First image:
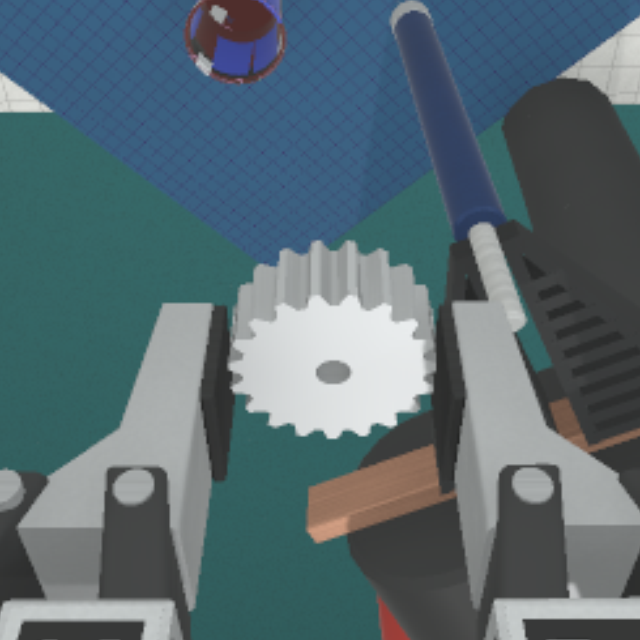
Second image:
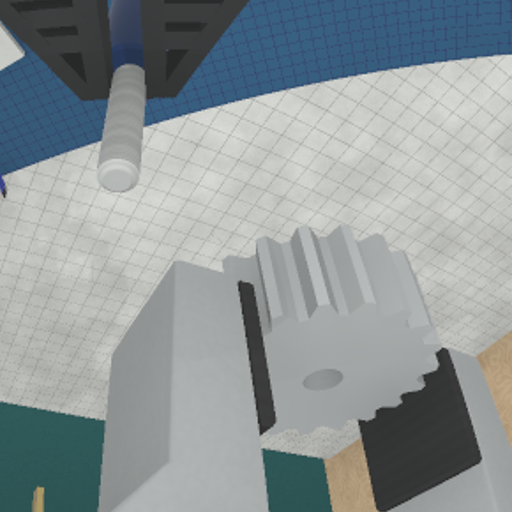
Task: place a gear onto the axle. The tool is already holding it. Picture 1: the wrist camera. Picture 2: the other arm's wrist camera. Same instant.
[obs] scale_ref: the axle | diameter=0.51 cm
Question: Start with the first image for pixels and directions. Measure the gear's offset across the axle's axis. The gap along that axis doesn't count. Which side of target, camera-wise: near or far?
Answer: Near.
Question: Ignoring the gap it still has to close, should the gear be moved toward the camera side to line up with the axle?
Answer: No
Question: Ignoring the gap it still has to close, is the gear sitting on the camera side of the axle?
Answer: Yes
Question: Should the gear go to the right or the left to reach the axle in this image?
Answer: The right
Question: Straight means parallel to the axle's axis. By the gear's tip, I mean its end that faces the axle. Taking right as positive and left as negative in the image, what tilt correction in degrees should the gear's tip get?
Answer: -4°
